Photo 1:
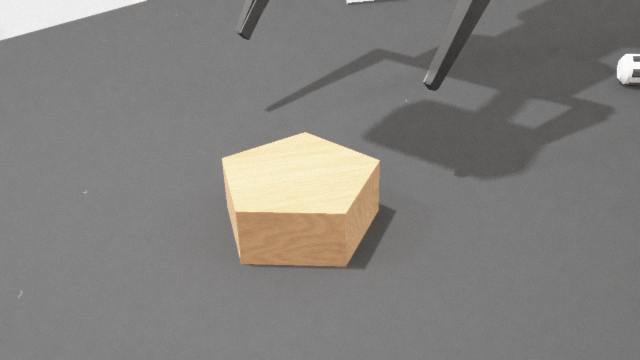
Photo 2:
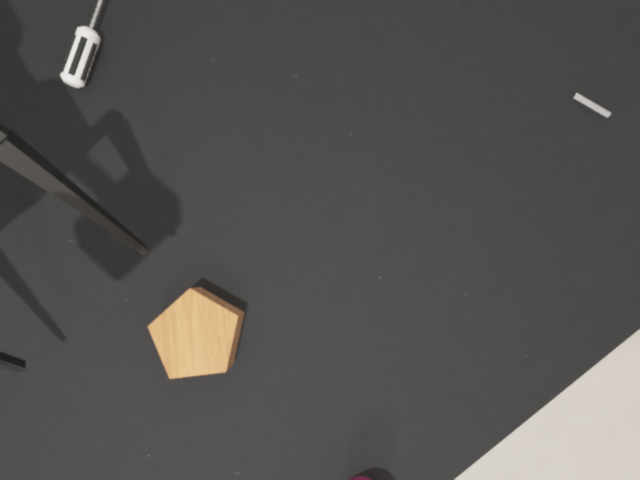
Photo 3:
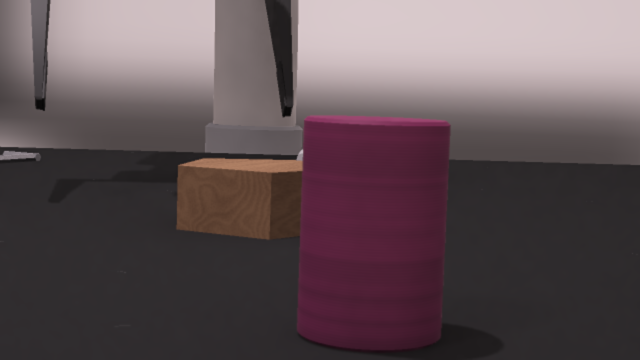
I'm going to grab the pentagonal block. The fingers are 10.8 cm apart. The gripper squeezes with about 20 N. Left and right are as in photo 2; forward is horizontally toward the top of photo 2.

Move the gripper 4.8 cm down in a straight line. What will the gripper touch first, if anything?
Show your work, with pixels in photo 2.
Path of the gripper's tip: (85, 308) to (120, 302)
Height above the table: 4.5 cm to -0.3 cm
After 4.3 cm, a finger hits the table at (65, 349).
Answer: The table
